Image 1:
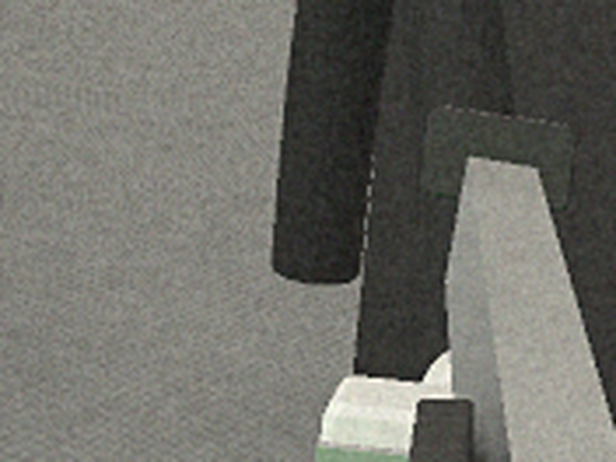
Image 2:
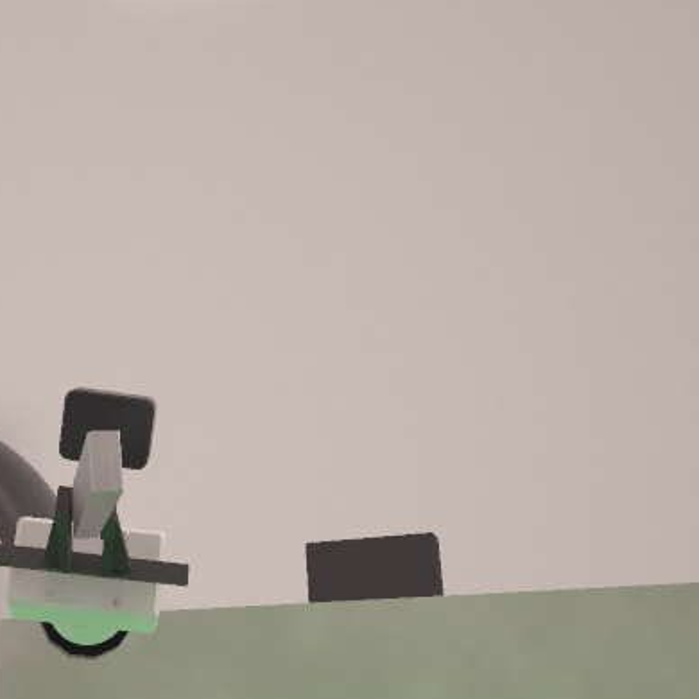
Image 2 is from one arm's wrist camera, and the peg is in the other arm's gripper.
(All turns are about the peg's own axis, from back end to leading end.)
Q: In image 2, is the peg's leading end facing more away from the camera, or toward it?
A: Toward
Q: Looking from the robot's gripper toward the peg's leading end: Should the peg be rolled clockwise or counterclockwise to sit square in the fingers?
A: Counterclockwise
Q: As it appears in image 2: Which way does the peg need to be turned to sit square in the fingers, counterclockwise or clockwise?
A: Clockwise
